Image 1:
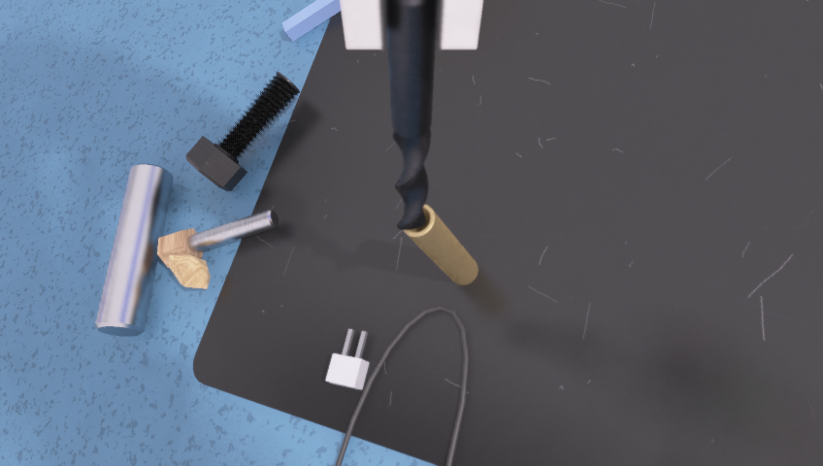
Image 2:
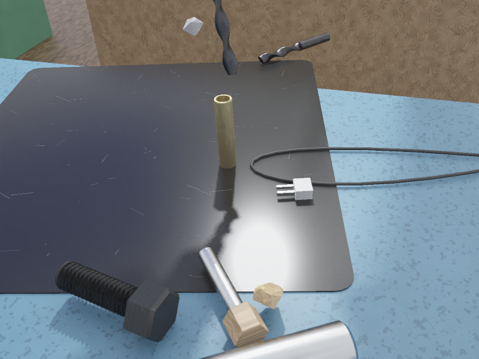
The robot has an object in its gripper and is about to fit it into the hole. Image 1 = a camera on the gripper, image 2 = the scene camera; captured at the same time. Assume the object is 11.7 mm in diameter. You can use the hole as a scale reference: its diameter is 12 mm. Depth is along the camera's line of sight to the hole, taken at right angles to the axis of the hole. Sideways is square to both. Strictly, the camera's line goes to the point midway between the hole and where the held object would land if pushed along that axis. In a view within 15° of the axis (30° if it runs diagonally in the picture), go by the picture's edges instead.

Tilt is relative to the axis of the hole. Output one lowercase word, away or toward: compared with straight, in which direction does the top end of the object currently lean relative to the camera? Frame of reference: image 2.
away
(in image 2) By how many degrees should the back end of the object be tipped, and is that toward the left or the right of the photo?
8°, toward the right.
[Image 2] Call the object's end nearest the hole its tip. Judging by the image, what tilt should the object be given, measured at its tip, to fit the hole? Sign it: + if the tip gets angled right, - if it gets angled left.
-8°
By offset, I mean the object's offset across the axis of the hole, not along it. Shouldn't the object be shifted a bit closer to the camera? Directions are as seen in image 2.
Yes
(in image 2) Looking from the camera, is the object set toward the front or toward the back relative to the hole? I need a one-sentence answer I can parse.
It is set toward the back.
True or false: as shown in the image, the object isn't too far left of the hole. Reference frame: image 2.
True
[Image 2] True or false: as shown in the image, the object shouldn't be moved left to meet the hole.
False
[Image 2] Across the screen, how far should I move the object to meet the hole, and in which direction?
9 mm to the left
